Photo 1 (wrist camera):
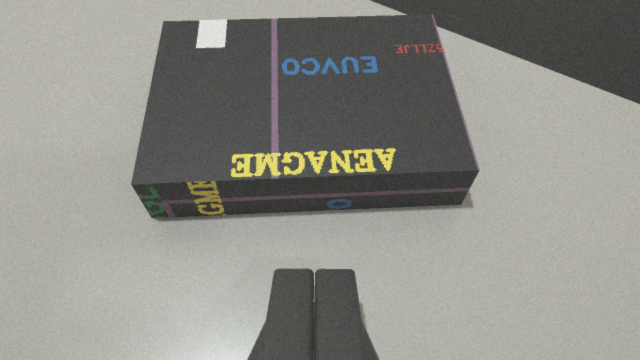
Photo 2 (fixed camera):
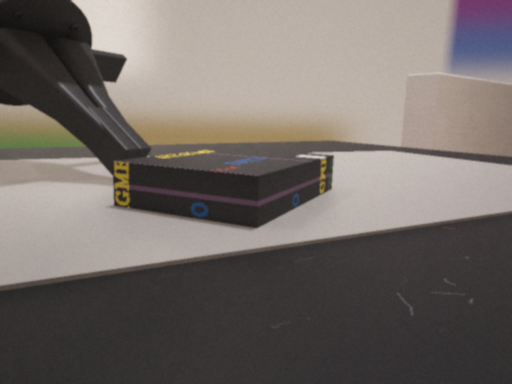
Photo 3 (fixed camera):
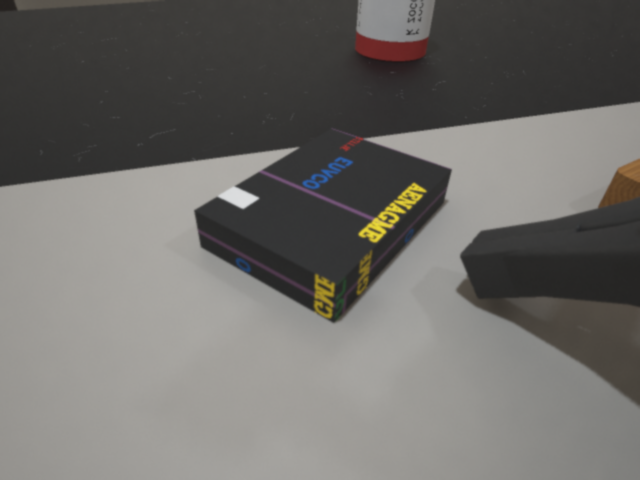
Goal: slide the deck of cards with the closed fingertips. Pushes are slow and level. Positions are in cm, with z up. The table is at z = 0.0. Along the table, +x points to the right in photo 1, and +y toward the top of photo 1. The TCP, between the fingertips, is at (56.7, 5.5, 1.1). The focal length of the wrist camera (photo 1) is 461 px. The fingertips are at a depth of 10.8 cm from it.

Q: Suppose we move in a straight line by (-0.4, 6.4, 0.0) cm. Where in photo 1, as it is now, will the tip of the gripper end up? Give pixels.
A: (302, 99)

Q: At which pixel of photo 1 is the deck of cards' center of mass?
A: (303, 107)

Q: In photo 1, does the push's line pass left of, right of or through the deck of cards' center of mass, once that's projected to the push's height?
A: Through it

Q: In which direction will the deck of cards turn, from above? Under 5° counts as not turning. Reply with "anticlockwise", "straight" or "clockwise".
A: straight
